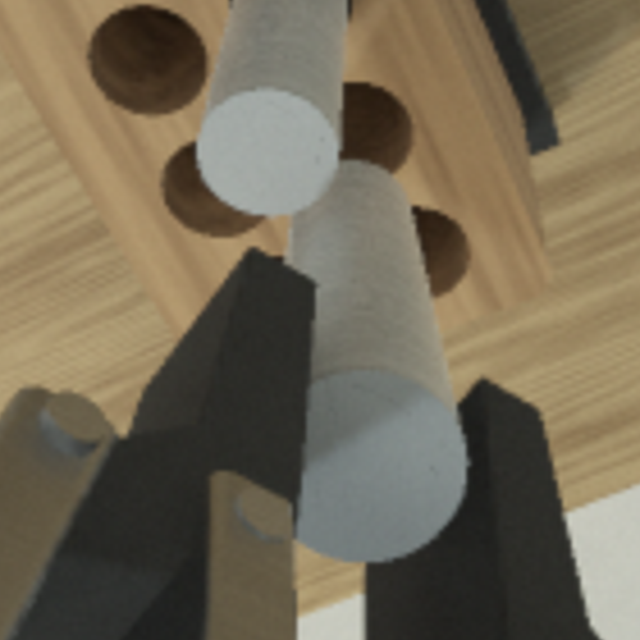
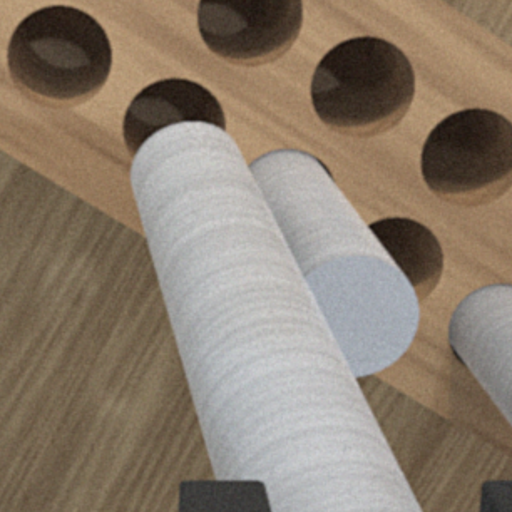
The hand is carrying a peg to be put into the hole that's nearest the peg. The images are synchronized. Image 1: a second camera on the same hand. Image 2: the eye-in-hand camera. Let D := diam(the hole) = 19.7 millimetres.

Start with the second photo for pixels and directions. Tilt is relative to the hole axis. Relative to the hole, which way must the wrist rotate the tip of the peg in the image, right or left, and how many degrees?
Right, 8 degrees

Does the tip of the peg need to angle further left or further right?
Further right

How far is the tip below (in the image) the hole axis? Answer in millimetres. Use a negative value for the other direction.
0

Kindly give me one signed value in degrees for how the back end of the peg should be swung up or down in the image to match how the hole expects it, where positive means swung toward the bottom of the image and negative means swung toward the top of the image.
-15°

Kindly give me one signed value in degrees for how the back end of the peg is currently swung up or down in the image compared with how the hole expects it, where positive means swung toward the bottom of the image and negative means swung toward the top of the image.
+15°

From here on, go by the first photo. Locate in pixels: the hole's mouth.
(355, 135)

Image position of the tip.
(351, 219)

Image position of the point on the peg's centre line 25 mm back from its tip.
(353, 263)

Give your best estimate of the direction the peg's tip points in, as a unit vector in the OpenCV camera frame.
[-0.02, -0.24, 0.97]

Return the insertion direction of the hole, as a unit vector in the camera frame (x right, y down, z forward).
[0.01, -0.50, 0.86]

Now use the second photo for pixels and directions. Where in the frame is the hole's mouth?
(174, 128)

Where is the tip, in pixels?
(186, 171)

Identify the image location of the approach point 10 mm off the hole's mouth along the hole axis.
(178, 142)

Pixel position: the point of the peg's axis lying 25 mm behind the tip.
(223, 265)

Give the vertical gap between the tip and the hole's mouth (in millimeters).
28

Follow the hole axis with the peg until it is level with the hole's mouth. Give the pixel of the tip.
(174, 128)

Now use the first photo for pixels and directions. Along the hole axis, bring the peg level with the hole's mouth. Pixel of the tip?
(354, 135)

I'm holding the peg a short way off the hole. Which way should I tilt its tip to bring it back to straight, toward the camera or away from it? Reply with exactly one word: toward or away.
toward
